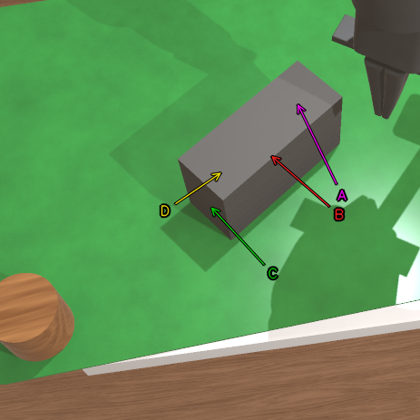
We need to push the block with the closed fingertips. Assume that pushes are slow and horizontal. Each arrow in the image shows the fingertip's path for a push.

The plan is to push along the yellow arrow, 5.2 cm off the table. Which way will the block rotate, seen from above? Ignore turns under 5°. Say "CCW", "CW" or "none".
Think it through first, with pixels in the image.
The push goes from (175, 203) to (220, 173).
In the image, it goes mostly right.
The center of mass is at (264, 150). Projected to the push's height, it's at (263, 143).
The push's line passes through the center of mass.
Pushing right, through the center of mass, slides it with almost no turn.
Answer: none
